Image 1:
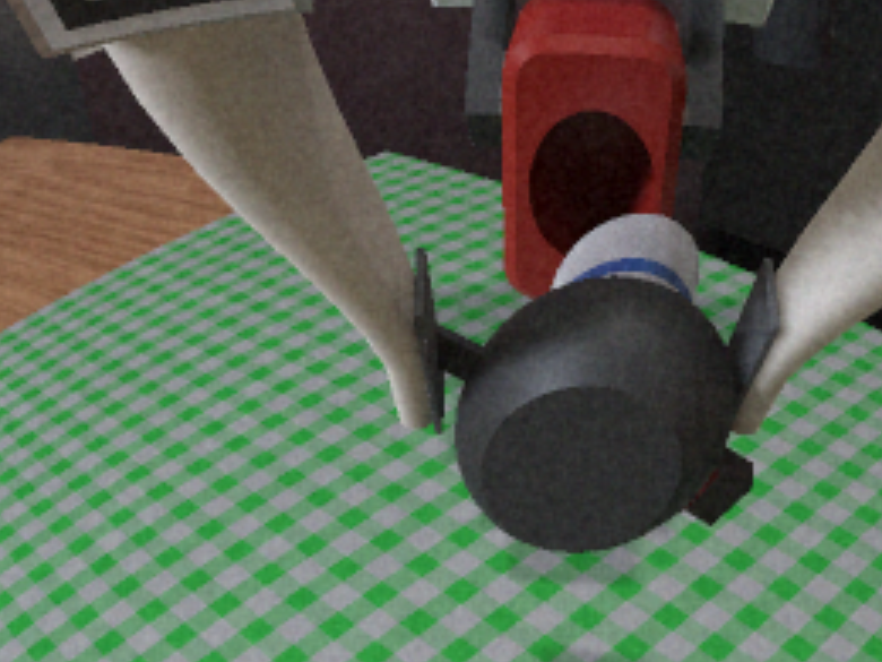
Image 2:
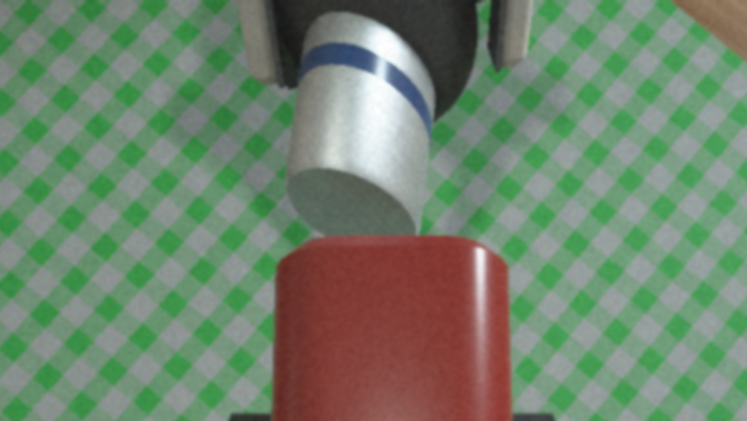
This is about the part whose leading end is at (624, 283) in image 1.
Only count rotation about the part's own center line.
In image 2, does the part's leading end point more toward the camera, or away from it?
Toward
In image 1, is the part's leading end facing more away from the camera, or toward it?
Away
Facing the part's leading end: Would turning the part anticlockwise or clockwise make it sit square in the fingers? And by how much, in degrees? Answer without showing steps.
27.4 degrees clockwise
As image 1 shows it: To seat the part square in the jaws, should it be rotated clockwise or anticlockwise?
Anticlockwise
